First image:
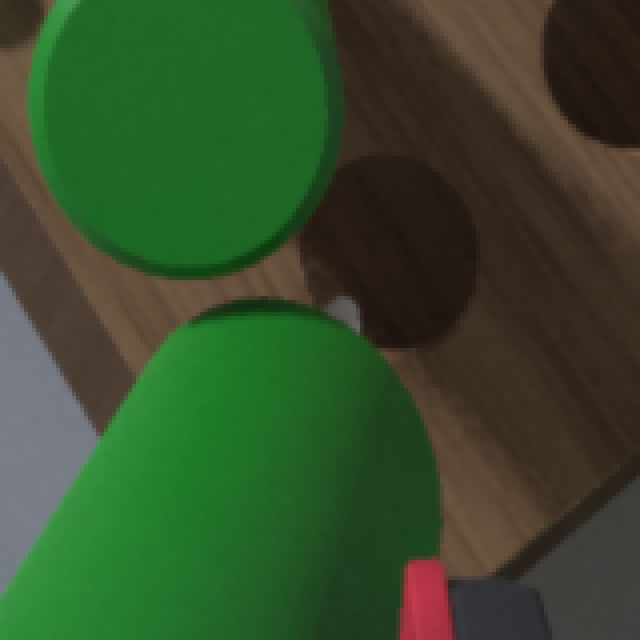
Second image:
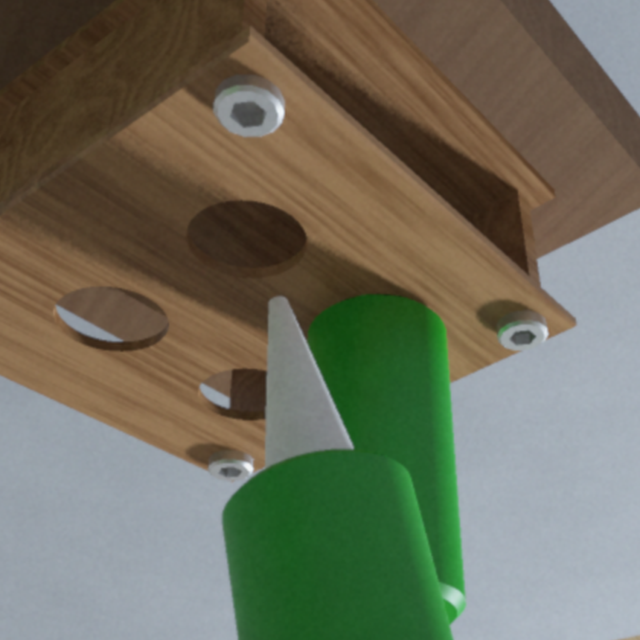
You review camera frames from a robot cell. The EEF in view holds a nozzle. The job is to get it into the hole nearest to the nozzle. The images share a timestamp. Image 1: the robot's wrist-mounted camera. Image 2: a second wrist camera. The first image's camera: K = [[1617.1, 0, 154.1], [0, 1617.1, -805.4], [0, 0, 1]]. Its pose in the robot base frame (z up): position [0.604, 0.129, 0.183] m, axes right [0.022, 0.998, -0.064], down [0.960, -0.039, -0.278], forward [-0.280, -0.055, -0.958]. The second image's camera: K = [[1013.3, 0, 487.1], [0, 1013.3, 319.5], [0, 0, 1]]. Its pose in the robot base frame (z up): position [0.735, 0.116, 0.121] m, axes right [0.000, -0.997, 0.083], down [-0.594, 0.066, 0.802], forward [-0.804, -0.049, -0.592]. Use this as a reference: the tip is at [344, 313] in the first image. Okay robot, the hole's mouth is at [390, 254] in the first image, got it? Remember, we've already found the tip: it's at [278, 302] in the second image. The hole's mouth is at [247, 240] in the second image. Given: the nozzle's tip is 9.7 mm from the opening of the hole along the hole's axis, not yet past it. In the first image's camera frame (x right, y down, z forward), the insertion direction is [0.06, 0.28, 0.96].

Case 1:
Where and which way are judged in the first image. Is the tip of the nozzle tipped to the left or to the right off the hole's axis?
right

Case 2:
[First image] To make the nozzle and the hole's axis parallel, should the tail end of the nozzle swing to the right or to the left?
right
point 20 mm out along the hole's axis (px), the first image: [414, 364]
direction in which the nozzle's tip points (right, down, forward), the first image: [0.25, 0.27, 0.93]
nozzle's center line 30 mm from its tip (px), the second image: [328, 550]
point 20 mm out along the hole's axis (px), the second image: [236, 386]
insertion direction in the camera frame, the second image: [-0.08, -0.80, 0.59]
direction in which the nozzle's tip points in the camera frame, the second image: [-0.27, -0.77, 0.57]
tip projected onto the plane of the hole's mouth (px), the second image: [281, 235]
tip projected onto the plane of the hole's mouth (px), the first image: [337, 263]

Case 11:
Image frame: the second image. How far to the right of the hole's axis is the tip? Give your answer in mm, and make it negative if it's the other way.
3.8

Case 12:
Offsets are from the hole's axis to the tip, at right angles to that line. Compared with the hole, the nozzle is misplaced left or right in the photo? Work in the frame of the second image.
Right
